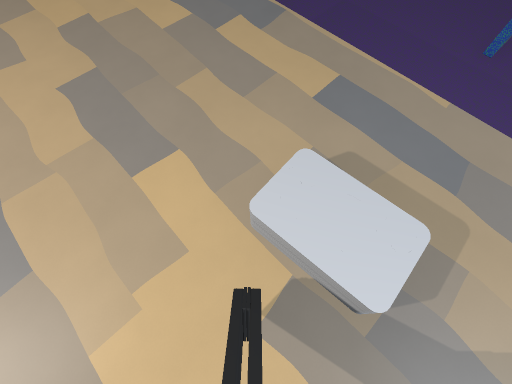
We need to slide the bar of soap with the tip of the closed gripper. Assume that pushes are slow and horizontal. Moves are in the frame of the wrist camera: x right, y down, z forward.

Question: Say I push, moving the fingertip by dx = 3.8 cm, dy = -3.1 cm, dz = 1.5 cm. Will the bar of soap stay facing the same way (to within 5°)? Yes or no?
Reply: Yes

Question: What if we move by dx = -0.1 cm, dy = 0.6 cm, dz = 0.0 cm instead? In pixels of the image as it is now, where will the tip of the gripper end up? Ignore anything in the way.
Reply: [245, 314]

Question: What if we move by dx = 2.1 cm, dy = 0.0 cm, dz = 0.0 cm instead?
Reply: [286, 302]

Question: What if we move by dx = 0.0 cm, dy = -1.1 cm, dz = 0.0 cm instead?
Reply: [248, 280]

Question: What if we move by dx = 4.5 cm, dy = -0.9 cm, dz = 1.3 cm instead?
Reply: [327, 277]

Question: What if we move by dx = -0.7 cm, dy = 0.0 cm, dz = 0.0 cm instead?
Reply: [233, 302]
